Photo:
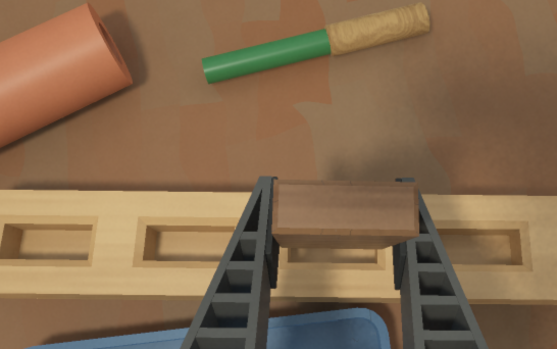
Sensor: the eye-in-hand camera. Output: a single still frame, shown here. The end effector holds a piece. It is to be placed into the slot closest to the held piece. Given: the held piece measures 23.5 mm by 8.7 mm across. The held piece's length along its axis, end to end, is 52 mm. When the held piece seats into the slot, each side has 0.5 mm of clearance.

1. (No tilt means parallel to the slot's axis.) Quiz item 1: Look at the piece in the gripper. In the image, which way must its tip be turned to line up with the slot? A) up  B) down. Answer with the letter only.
B
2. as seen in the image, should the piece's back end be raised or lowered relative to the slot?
it should be raised.
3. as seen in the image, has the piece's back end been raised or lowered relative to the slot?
it's been lowered.
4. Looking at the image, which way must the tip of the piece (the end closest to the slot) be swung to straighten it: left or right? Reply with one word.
right
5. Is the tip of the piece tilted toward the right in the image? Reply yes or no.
no
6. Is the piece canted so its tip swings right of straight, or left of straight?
Left
